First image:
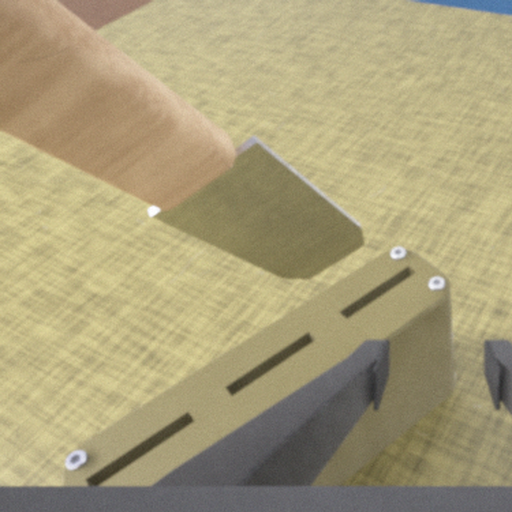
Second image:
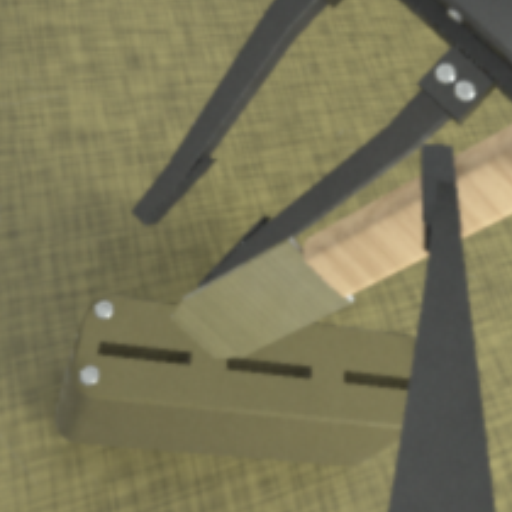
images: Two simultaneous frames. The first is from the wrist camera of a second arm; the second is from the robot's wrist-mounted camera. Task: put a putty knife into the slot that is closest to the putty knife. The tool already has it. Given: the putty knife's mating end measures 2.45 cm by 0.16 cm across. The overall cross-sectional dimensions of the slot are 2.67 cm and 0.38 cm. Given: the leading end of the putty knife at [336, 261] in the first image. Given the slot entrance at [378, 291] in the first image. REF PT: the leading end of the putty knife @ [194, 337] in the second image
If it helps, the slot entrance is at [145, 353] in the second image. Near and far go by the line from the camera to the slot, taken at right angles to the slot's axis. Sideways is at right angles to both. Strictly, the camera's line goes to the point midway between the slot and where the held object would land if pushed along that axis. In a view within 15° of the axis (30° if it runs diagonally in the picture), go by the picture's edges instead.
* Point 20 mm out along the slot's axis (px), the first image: [368, 242]
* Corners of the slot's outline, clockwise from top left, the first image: [339, 311], [408, 265], [416, 272], [346, 319]
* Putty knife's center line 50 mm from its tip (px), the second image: [326, 267]
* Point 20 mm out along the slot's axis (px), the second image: [157, 331]
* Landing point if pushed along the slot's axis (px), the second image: [180, 359]
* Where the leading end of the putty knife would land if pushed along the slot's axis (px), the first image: [350, 308]

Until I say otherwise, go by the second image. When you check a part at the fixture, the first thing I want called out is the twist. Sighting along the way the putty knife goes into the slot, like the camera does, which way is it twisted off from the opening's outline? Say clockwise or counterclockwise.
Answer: clockwise

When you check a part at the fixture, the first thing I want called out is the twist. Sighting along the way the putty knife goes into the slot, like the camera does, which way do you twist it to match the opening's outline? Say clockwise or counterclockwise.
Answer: counterclockwise

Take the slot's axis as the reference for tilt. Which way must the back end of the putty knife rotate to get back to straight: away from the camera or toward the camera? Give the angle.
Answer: Toward the camera, 19°

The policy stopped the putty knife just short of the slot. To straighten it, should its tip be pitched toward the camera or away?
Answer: Its tip should be pitched away from the camera.

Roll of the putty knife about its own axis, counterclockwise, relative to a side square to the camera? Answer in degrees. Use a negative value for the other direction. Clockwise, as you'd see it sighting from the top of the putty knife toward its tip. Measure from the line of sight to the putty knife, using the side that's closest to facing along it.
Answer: 32
